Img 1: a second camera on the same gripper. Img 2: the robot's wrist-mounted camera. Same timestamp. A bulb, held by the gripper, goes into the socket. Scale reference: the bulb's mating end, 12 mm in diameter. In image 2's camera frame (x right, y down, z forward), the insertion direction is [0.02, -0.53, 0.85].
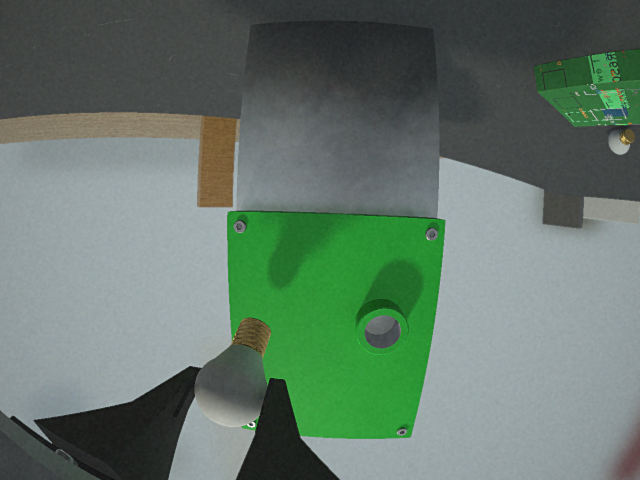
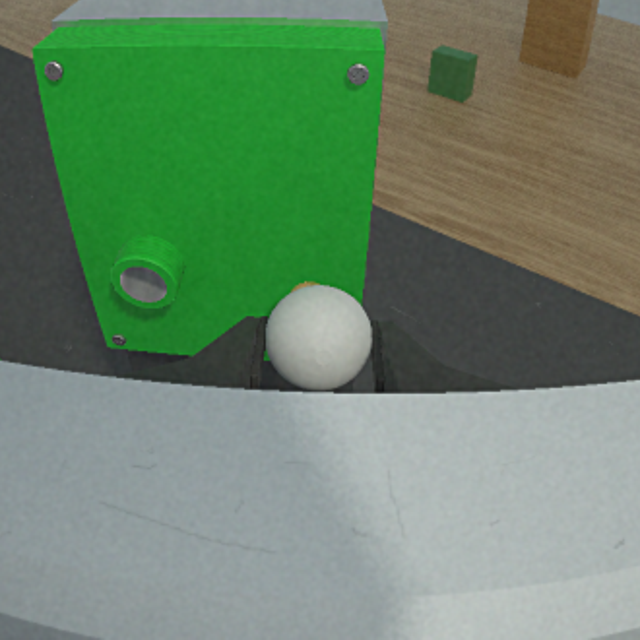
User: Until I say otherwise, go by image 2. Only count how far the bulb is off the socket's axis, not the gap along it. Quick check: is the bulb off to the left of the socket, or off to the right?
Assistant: It's off to the right.
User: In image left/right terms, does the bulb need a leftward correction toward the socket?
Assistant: Yes
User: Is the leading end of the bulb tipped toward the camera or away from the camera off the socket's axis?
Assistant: Away
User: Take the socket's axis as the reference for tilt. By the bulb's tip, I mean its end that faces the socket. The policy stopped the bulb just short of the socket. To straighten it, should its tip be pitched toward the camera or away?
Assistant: Its tip should be pitched toward the camera.
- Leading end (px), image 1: (256, 327)
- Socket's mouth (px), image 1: (382, 332)
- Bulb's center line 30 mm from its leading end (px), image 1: (227, 402)
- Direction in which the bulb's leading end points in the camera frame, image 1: [0.16, -0.58, 0.80]
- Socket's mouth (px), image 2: (143, 284)
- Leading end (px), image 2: (309, 303)
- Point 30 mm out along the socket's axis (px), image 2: (112, 371)
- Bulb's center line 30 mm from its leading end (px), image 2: (320, 344)
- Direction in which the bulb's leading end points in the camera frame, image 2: [-0.09, -0.07, 0.99]
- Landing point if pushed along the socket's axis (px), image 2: (310, 295)
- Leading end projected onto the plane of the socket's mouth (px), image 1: (258, 324)
